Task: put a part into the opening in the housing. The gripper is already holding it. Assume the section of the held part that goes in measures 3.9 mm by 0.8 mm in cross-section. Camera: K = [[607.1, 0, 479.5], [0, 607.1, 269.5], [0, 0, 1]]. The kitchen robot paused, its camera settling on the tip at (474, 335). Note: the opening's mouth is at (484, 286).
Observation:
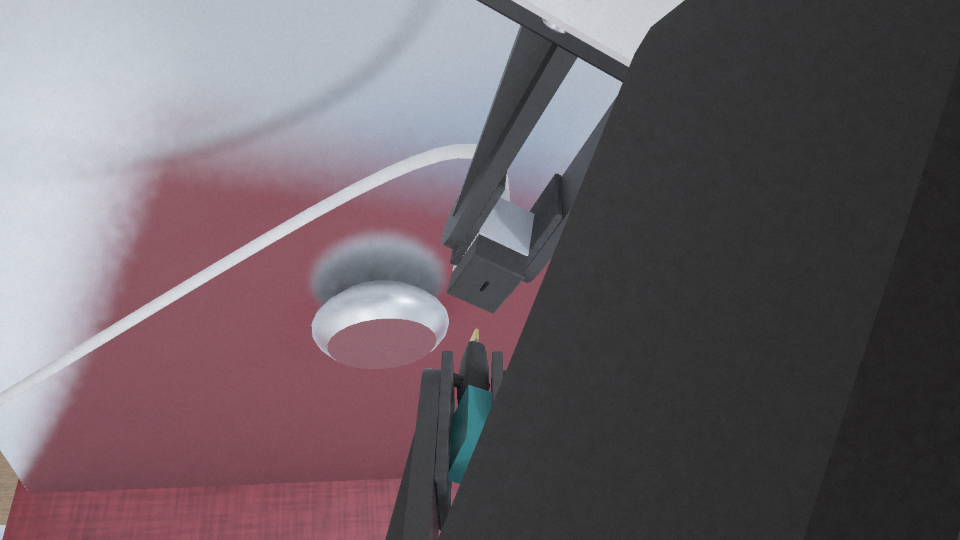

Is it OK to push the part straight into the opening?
Not yet. Tilt the part's back end 6° left and 20° away from the camera, pivoting on its tip. Roll it 6° clockwise, as seen from its back end. Then slide it straight in.
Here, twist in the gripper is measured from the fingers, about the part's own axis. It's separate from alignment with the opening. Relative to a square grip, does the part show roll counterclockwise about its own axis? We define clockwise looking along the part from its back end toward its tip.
No
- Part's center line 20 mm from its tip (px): (472, 392)
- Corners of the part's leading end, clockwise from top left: (475, 327), (479, 329), (472, 342), (469, 341)
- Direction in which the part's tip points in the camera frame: [0.01, -0.46, 0.89]
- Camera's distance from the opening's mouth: 14.6 cm
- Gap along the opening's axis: 15 mm
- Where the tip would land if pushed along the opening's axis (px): (484, 286)
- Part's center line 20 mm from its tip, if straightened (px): (458, 413)
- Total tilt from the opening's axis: 20°
